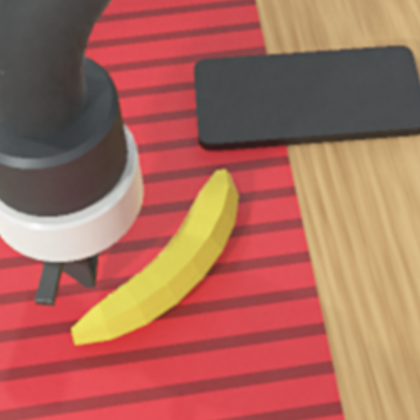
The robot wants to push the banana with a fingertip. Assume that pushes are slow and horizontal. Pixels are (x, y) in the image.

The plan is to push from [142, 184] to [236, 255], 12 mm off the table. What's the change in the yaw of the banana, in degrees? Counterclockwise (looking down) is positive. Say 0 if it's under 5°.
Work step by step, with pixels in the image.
In the image, it goes mostly right.
The center of mass is at [175, 260].
The push's line passes above the center of mass.
Pushing right, above the center of mass, turns it clockwise.
Answer: -40
